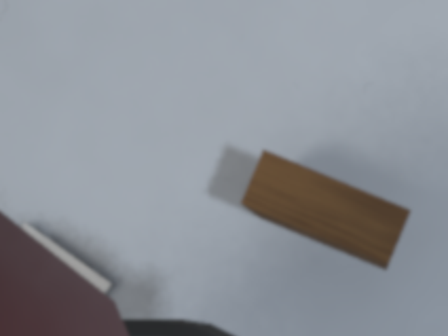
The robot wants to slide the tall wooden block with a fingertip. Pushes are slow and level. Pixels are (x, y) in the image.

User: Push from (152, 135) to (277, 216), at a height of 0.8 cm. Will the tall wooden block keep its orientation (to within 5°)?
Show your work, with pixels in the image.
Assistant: In the image, it goes mostly right.
The center of mass is at (329, 214). Projected to the push's height, it's at (331, 219).
The push's line passes below the center of mass.
Pushing right, below the center of mass, turns it counterclockwise.
Answer: No
